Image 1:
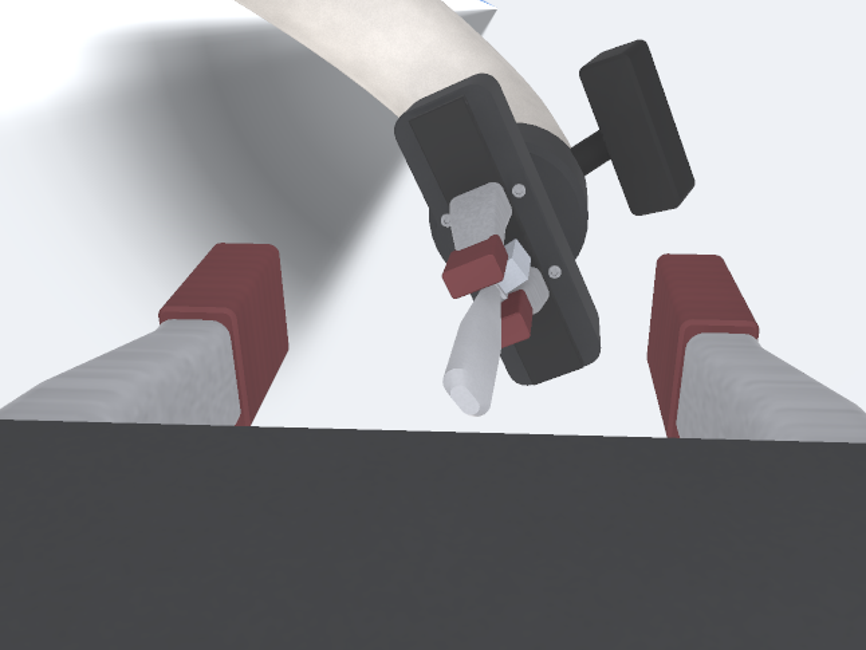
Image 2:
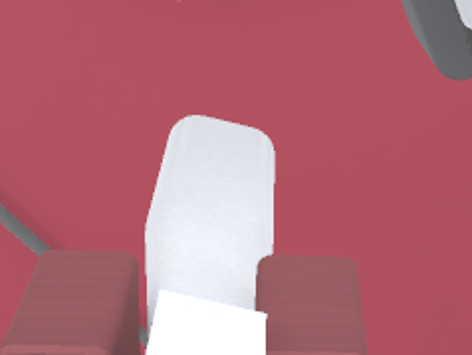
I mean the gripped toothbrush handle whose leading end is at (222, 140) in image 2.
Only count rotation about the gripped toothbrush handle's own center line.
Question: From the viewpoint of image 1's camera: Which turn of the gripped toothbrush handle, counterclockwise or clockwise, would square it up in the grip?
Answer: clockwise

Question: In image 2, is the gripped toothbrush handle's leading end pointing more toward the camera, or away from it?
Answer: away

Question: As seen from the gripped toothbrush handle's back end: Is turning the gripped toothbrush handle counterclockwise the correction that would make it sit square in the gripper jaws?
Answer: yes
